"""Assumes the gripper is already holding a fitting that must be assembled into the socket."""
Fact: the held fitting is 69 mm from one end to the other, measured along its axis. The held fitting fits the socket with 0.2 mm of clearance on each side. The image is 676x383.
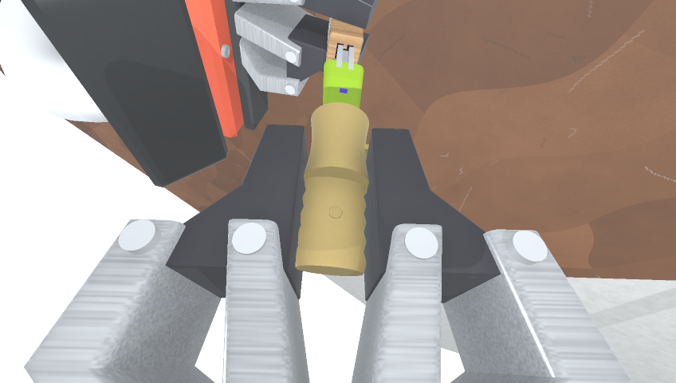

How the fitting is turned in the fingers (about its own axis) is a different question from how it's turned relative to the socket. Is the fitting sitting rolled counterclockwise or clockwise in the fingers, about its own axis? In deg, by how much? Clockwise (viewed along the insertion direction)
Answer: 7° clockwise

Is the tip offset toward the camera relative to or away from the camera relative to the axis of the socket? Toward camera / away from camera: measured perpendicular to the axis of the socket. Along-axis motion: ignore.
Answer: toward

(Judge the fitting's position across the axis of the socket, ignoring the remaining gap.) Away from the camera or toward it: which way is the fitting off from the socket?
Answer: toward

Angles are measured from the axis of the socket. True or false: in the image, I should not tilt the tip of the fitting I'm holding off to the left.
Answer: False

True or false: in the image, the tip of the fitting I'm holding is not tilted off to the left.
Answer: True

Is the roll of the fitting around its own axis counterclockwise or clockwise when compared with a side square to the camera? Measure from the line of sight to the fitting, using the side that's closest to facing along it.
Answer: clockwise
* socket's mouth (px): (344, 52)
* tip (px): (344, 53)
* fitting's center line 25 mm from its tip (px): (341, 105)
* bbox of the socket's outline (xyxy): [335, 43, 353, 60]
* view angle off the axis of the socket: 30°
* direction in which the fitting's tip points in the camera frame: [0.05, -0.84, 0.55]
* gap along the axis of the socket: 8 mm
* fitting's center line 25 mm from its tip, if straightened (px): (344, 106)
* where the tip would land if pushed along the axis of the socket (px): (345, 40)
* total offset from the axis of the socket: 4 mm
